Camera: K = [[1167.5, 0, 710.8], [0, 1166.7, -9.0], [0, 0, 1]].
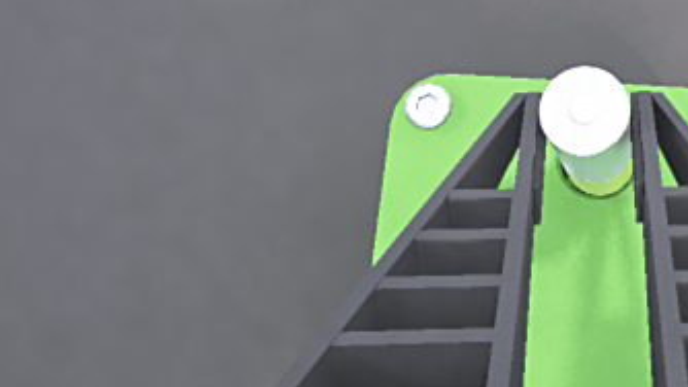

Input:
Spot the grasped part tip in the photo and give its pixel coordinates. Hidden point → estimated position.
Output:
(600, 161)
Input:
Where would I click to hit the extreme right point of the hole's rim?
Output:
(636, 157)
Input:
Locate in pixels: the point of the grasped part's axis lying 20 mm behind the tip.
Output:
(594, 141)
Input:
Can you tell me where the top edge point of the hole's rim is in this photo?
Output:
(599, 120)
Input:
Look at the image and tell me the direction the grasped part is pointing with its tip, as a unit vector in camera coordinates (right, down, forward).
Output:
[-0.05, 0.27, 0.96]
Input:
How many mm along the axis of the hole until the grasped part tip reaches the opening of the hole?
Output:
Hard to tell when looking along the axis: probably 0 to 8 mm. A look from the side would help.
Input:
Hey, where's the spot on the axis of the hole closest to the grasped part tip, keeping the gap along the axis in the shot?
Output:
(598, 156)
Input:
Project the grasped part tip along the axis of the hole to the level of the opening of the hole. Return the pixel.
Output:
(600, 161)
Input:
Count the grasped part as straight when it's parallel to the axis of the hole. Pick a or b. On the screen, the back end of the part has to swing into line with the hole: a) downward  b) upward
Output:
b
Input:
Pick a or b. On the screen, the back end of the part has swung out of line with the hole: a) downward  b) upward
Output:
a
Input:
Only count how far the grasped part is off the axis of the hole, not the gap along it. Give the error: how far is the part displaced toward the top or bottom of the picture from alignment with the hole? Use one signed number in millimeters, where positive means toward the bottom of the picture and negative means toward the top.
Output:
+0.7 mm
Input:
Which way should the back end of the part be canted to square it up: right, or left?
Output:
It should be canted right.
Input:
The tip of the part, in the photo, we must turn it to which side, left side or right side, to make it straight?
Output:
left
